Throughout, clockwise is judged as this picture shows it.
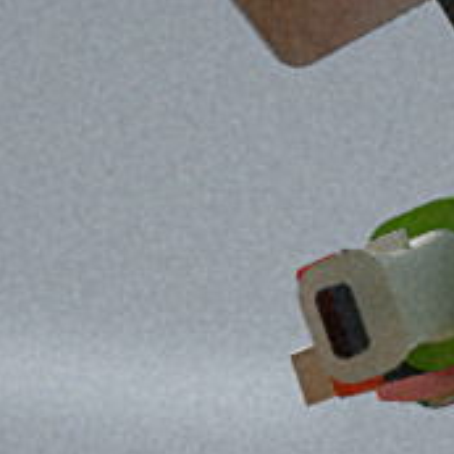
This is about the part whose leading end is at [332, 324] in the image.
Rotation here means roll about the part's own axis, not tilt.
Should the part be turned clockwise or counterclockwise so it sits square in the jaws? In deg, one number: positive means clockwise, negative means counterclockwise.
-1
